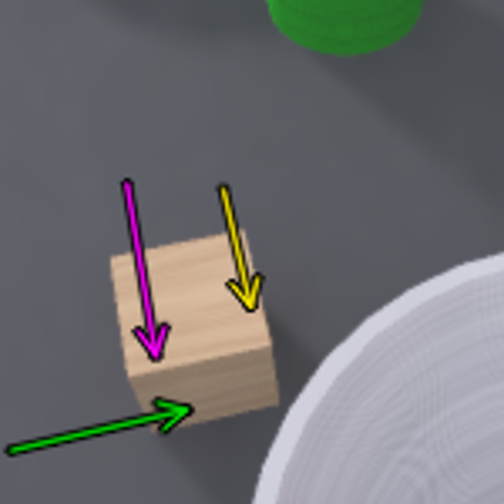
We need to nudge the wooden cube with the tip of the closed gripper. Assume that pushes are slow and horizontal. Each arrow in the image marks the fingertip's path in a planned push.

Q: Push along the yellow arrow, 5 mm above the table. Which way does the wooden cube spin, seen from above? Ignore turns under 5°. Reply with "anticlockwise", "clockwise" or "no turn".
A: clockwise
